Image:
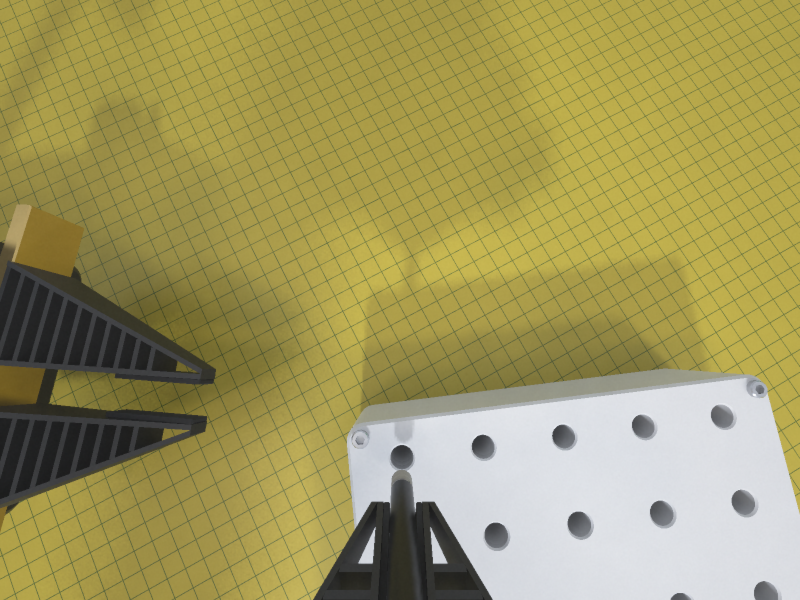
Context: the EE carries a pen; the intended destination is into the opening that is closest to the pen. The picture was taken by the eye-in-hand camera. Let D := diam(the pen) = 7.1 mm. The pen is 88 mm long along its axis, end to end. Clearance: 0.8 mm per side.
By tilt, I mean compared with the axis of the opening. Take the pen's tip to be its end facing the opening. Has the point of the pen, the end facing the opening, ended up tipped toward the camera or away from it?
Toward the camera
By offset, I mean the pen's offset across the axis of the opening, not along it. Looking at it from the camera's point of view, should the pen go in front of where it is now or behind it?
front
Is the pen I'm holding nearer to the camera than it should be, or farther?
It's farther than it should be.
